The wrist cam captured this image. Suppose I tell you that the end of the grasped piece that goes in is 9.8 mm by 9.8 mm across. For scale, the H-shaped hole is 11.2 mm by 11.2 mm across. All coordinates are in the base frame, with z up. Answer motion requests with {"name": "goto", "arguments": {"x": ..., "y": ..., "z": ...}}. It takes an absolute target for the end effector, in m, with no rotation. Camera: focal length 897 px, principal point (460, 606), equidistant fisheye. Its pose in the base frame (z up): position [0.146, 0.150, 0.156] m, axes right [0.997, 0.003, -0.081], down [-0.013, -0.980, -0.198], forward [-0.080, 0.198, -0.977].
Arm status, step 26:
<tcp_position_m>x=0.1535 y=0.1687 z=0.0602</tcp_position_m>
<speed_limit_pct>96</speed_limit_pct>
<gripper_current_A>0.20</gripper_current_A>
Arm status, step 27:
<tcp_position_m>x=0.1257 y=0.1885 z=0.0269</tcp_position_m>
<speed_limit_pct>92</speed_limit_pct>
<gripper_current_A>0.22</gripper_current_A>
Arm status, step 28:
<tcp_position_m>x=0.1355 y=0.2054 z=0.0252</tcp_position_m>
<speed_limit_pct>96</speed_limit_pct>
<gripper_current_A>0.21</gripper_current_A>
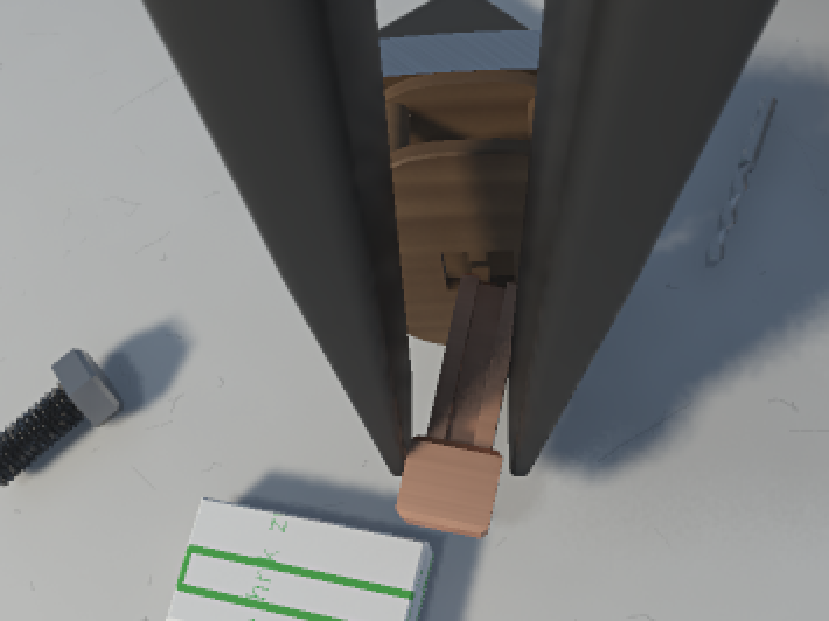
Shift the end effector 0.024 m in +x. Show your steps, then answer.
Now at x=0.1355 y=0.2054 z=0.0252
Move by x=0.0240 y=0.0000 z=0.0000
x: 0.1355 + 0.0240 = 0.1595
y: 0.2054 + 0.0000 = 0.2054
z: 0.0252 + 0.0000 = 0.0252
Final answer: {"name": "goto", "arguments": {"x": 0.1595, "y": 0.2054, "z": 0.0252}}
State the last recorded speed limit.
96%
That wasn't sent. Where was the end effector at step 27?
x=0.1257 y=0.1885 z=0.0269
